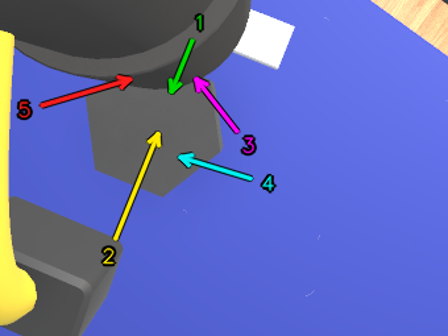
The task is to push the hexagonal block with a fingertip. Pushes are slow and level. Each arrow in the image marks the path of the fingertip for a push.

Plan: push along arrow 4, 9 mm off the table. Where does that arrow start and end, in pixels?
From (250, 178) to (180, 157)

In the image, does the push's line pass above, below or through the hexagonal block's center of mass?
Below it

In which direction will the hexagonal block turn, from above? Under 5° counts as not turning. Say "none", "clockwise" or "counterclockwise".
clockwise
